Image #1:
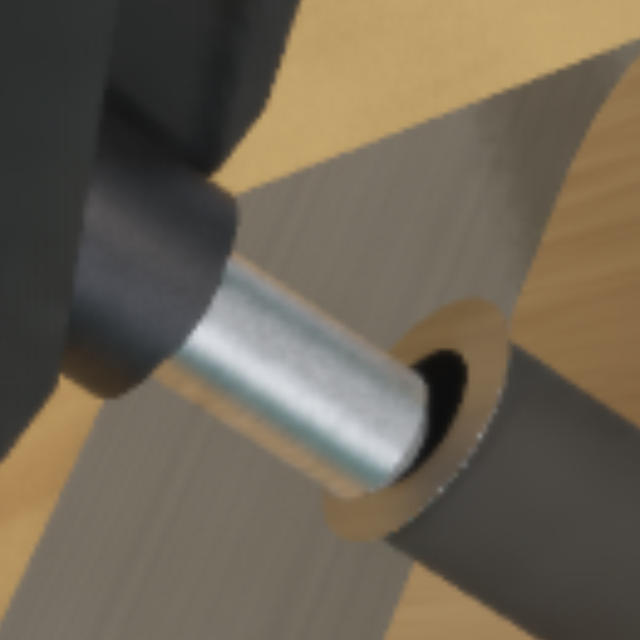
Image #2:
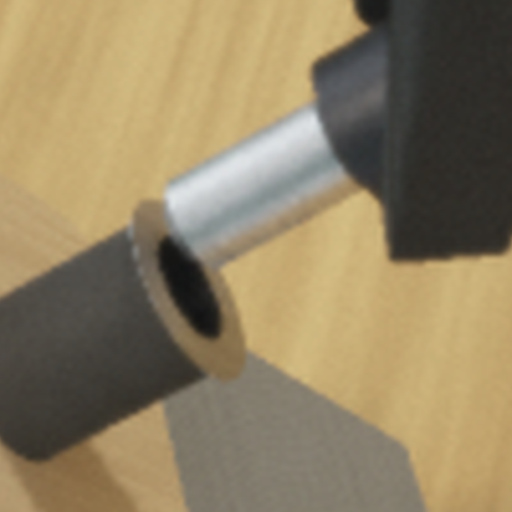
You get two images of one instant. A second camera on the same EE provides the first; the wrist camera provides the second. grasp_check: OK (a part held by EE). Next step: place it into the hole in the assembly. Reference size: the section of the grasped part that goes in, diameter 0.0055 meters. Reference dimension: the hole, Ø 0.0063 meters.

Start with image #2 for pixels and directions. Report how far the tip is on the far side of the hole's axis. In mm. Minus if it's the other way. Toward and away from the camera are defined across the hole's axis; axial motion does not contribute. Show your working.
Image #2: tip at [183, 230], hole at [189, 288]
Image #1: tip at [393, 445], hole at [413, 418]
Let g be the gap along the axis, d the offset away from image #2's camera, and s the offset downward in image #2
s ≈ -2.9 mm
In image #2 it looks 1.1 mm out along the axis: 0.93 g + 0.37 d + 0.01 s = 1.1
In image #1 it looks 1.3 mm across the axis (down is positive): 0.84 d - 0.54 s = 1.3
Solving: g = 1.3 mm, d = -0.3 mm
So: -0.3
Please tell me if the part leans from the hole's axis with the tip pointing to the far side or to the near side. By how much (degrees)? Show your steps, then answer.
Tip at [183, 230]
10 mm back along its center line: [339, 143]
If it were straight, that would be at [339, 143]
The difference has a component of 0.0 px to the near side
At about 4.84 px/mm, that's 0.0 / 4.84 = 0.0 mm
Its rear end leans asin(0.0 / 10) = 0° that way
So: 0 degrees
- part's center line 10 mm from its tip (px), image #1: [183, 307]
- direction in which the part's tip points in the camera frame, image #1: [0.82, 0.54, 0.20]
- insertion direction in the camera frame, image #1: [0.82, 0.54, 0.20]
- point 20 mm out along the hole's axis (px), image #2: [510, 114]
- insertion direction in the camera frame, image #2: [-0.84, 0.49, 0.23]
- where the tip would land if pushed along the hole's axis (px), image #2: [162, 241]
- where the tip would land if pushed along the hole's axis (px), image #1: [421, 464]
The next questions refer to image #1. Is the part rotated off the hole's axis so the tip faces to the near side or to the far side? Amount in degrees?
0 degrees
